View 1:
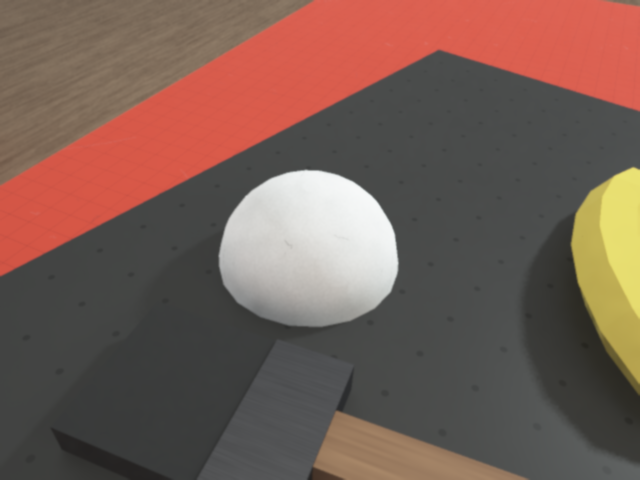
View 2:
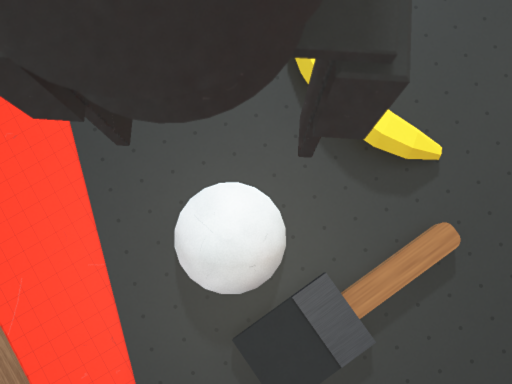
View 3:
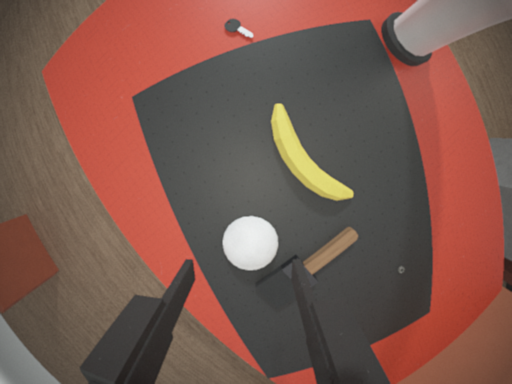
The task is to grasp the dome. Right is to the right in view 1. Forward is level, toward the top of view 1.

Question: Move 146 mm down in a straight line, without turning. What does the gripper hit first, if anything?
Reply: The table
